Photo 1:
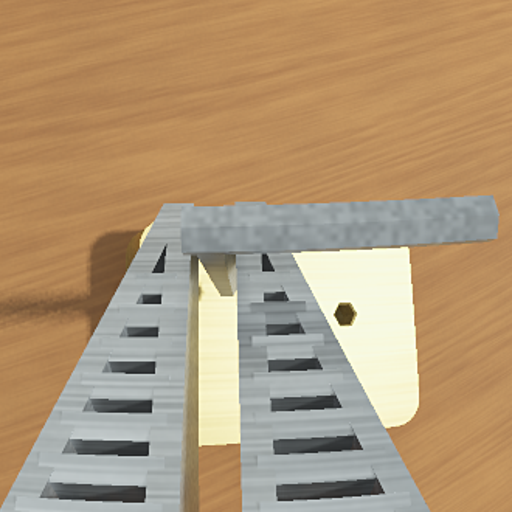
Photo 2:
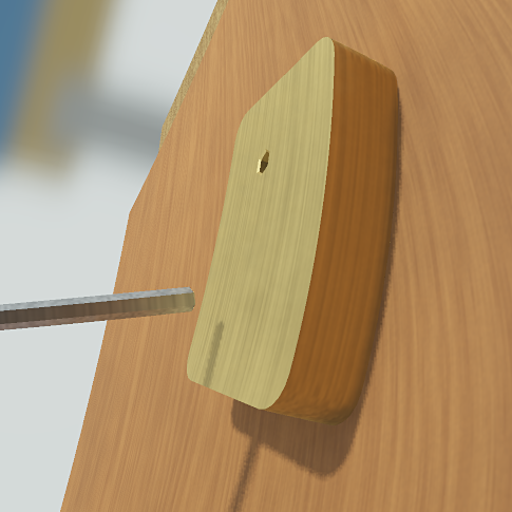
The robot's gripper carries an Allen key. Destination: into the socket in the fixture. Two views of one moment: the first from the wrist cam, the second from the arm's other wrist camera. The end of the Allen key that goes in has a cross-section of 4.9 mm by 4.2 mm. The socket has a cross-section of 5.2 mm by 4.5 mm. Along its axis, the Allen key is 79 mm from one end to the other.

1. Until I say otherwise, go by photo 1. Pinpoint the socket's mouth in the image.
(345, 314)
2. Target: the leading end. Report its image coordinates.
(226, 285)
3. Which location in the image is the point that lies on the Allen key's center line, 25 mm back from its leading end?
(223, 275)
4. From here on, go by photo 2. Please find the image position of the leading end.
(191, 298)
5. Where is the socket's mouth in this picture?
(263, 162)
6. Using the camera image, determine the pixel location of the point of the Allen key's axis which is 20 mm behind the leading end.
(92, 309)
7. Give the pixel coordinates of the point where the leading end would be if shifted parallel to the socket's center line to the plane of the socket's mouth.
(223, 308)
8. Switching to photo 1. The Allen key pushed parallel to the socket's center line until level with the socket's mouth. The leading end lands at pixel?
(215, 289)
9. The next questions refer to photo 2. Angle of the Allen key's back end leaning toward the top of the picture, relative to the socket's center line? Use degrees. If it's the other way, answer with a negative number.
-20
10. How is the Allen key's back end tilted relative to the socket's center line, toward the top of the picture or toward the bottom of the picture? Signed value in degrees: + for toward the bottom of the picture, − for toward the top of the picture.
20
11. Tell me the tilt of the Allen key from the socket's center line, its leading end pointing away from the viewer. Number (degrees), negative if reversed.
8
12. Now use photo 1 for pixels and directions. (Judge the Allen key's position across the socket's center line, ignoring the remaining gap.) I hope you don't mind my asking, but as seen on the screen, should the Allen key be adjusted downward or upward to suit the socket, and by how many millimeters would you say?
Downward, 11 mm
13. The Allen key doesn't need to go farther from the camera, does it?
Yes, it does.
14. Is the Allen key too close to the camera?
Yes.
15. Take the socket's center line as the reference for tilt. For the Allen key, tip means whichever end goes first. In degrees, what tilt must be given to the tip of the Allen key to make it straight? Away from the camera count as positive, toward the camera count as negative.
-21°
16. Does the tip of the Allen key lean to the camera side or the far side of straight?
It leans to the far side, by 21°.
